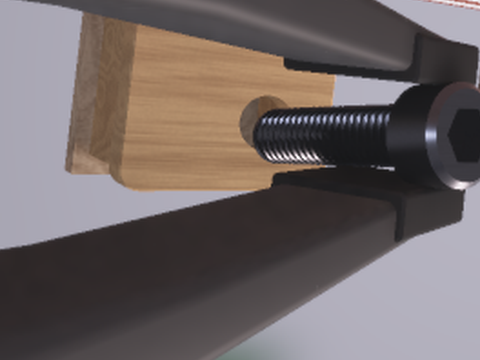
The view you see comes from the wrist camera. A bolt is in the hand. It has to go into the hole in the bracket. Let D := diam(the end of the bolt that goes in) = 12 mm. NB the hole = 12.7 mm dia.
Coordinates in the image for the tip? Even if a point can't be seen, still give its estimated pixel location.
[275, 136]
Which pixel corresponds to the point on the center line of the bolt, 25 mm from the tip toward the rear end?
[354, 135]
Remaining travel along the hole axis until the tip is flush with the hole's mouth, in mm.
13 mm
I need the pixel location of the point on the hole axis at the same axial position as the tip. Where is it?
[292, 129]
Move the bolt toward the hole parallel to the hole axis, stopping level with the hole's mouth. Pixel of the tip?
[250, 129]
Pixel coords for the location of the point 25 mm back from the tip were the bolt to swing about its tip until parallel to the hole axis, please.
[334, 151]
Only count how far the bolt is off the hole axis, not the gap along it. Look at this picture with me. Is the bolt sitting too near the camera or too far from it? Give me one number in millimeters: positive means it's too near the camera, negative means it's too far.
+3 mm
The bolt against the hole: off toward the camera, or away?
toward the camera
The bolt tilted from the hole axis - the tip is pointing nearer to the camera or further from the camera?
nearer
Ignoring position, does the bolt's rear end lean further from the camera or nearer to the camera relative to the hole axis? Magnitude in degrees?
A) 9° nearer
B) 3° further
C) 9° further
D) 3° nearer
C
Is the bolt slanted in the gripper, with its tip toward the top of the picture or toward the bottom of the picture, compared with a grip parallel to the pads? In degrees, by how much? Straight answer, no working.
7° down
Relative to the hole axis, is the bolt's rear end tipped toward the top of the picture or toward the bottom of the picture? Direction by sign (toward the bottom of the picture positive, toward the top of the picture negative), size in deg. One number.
-9
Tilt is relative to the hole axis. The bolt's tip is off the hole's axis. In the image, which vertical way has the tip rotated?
Down
